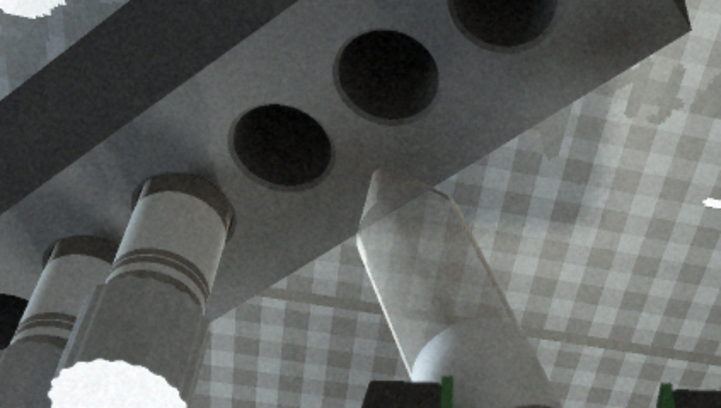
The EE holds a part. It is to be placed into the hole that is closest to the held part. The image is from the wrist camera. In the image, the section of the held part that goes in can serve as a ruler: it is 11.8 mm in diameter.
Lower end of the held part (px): (384, 176)
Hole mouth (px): (388, 78)
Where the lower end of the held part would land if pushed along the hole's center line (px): (396, 93)
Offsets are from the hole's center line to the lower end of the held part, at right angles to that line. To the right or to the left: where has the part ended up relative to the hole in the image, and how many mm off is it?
To the right, 1.2 mm
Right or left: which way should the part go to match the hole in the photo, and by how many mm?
Left, 1.2 mm
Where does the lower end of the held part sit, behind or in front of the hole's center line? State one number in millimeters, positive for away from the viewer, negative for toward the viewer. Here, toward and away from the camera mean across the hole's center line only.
+1.8
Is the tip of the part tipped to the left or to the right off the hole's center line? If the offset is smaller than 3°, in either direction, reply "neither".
Left
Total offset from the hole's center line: 2.2 mm
